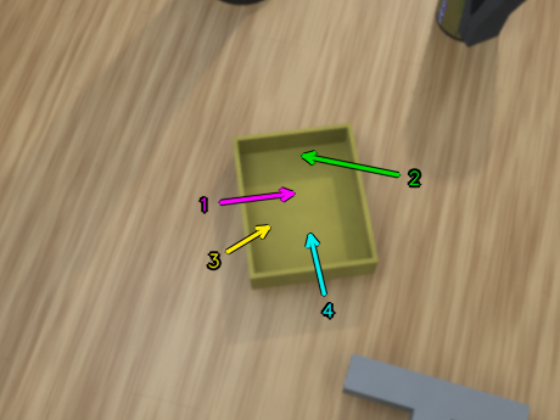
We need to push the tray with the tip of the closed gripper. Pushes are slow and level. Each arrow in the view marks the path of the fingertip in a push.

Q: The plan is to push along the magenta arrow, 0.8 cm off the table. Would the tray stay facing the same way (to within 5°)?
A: No.
